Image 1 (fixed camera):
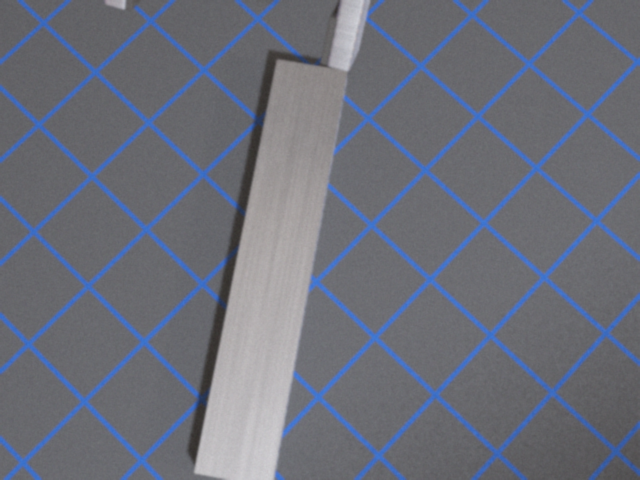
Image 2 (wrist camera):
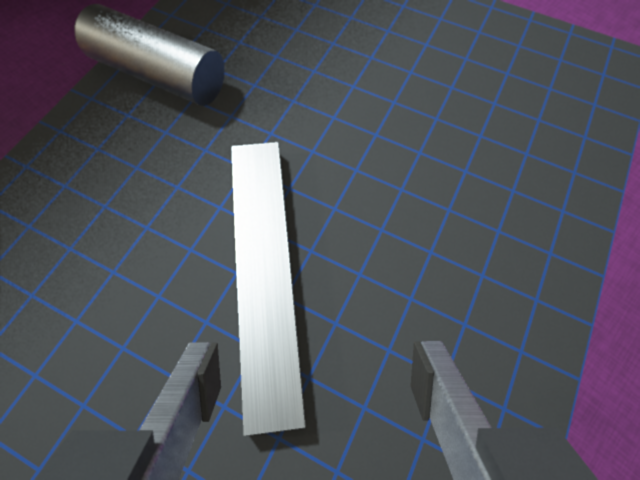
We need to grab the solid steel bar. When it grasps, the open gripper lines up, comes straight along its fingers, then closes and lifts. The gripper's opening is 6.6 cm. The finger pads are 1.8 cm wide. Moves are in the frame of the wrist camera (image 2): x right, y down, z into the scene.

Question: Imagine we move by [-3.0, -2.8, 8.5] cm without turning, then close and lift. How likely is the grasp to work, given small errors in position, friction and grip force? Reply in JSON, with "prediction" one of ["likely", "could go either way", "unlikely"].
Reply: {"prediction": "could go either way"}

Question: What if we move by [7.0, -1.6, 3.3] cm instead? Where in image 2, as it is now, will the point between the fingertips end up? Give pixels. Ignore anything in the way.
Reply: [480, 302]

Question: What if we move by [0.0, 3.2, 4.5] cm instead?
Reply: [317, 402]

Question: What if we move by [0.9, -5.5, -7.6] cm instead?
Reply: [370, 160]
